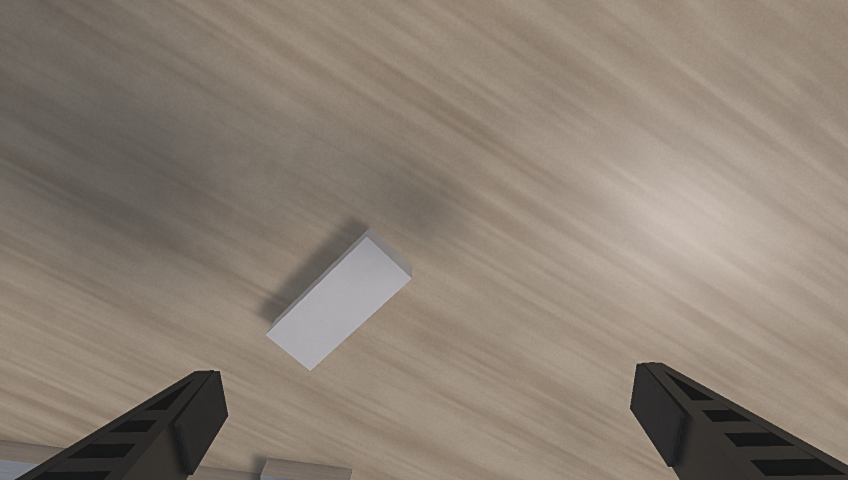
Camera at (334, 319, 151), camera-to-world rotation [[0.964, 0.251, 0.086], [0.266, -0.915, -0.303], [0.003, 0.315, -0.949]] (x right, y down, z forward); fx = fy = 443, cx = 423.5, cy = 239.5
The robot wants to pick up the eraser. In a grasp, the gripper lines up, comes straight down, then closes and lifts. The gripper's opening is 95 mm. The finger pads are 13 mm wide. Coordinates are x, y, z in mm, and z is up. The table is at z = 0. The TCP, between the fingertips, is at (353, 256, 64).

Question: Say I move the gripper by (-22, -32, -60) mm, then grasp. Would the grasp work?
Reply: No.
